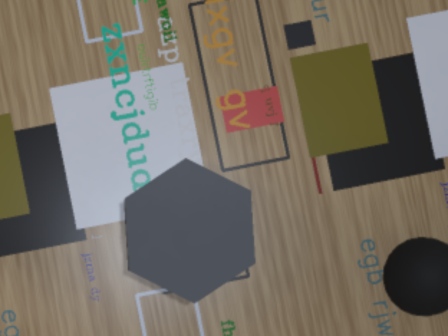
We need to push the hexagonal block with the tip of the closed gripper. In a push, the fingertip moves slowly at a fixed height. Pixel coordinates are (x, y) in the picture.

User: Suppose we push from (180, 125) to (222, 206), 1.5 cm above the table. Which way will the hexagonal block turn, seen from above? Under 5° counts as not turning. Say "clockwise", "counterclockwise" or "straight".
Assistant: clockwise
